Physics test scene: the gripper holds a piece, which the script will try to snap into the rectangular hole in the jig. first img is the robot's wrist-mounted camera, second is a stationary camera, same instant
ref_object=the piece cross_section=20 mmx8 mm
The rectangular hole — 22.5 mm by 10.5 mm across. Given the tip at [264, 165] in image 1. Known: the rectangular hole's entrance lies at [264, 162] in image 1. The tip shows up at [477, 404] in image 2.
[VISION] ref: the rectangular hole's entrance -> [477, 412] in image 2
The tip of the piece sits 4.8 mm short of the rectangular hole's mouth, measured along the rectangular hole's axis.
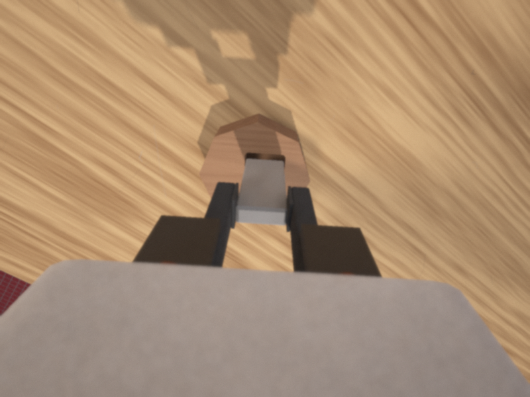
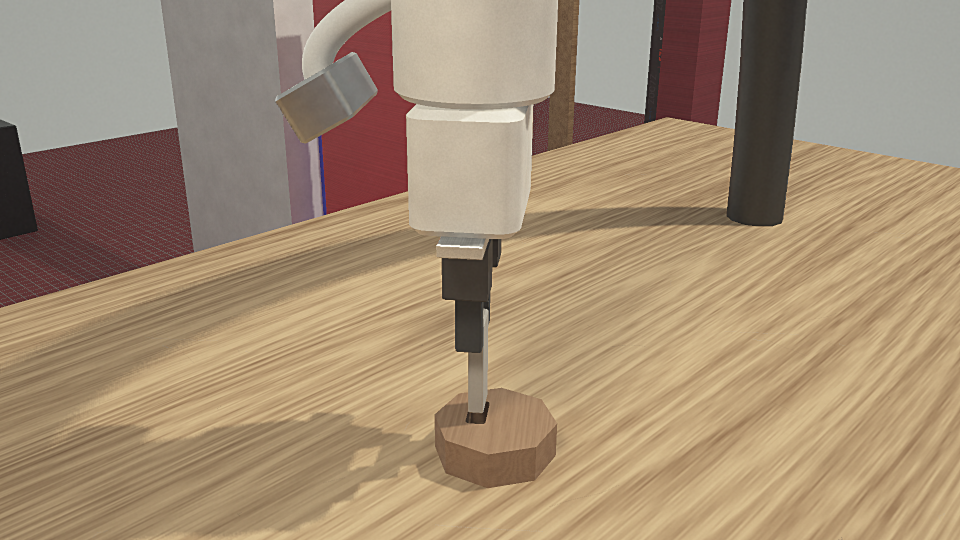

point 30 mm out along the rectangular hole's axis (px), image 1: [263, 187]
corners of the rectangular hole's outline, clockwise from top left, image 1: [244, 152], [285, 154], [284, 172], [244, 169]
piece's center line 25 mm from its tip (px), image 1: [263, 186]
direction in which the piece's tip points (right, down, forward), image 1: [0.02, -0.49, 0.87]
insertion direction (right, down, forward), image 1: [0.02, -0.49, 0.87]
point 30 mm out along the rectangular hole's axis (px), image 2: [478, 361]
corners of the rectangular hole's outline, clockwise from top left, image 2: [470, 400], [490, 401], [485, 424], [464, 423]
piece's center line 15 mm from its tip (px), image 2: [478, 379]
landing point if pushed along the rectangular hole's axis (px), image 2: [477, 412]
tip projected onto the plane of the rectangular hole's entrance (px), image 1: [264, 162]

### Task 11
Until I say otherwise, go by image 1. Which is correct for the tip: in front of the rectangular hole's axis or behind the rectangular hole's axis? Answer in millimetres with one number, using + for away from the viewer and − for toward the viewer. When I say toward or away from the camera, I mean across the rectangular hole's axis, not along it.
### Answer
0.0

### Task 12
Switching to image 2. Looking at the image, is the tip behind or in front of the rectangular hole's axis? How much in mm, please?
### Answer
0.0 mm
